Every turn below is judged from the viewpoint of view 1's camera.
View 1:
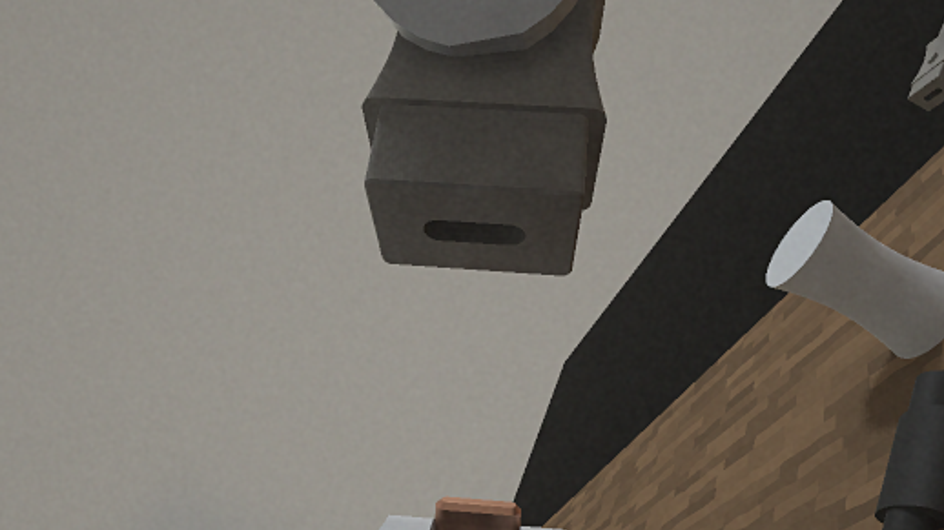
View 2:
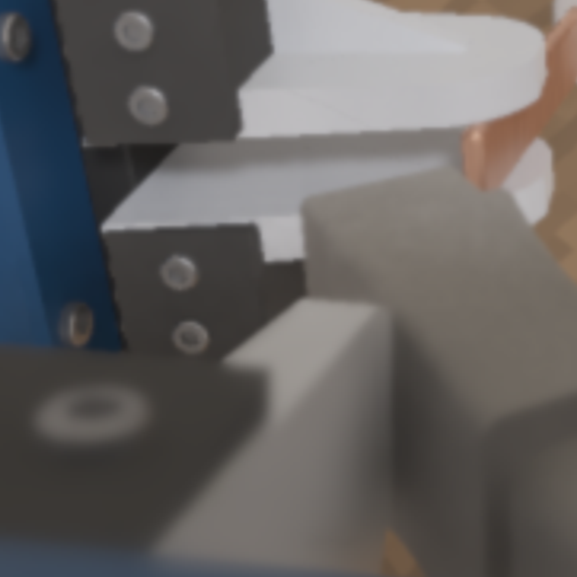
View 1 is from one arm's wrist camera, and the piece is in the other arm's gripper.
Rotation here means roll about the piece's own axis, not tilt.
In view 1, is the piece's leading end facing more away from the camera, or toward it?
toward
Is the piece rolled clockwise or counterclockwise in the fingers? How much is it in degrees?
clockwise, 3.8 degrees
